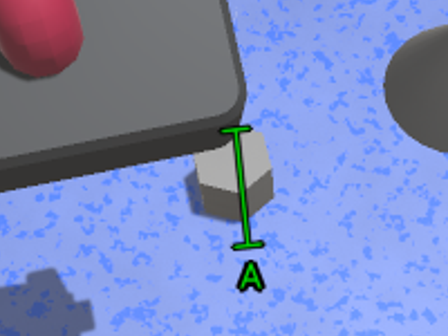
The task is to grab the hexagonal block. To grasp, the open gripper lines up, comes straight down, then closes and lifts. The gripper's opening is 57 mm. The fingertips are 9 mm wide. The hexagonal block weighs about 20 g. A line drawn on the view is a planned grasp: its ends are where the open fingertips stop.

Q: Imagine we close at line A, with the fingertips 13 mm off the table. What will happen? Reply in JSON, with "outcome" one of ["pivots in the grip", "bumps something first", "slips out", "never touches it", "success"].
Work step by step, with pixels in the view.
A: Open fingertips: (235, 129) and (248, 245)
Way in: clear.
The fingers overlap it by 14 mm from their tips.
Width at the pads: 34 mm
Once gripped, the pads press on it about 5° from head-on.
Weight: about 20 g
Center of mass: (233, 173), 3 mm horizontally from the middle of where it's gripped
The pads can hold that.
Answer: {"outcome": "success"}
